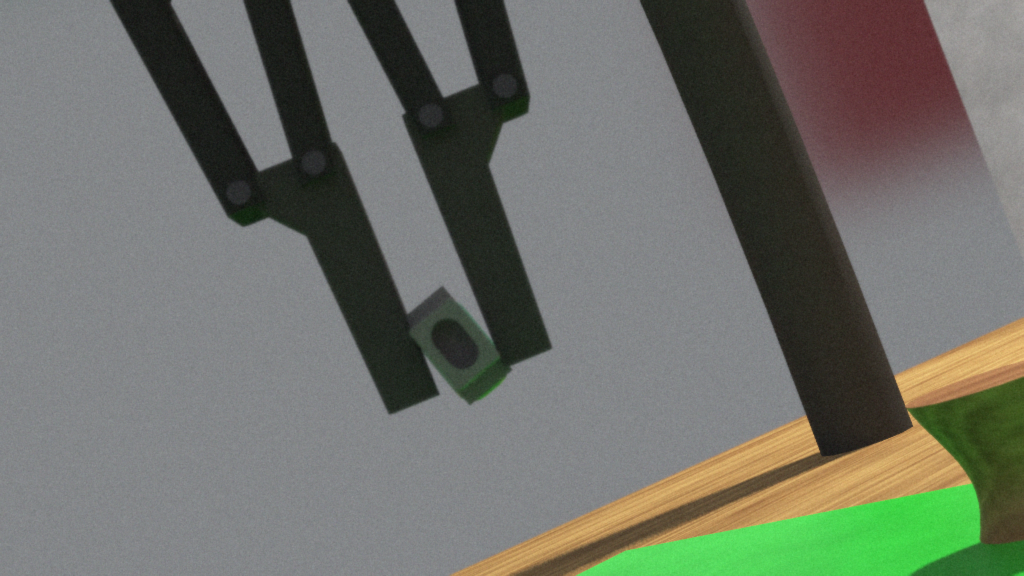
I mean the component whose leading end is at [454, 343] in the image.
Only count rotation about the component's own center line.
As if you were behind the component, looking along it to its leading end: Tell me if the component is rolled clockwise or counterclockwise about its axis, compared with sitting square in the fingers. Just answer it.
clockwise
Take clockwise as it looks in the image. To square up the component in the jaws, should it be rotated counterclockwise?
no
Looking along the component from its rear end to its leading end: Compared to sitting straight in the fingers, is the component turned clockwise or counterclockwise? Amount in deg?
18° clockwise
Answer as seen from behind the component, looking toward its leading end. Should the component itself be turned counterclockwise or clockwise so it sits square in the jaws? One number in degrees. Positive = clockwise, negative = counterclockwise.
-18
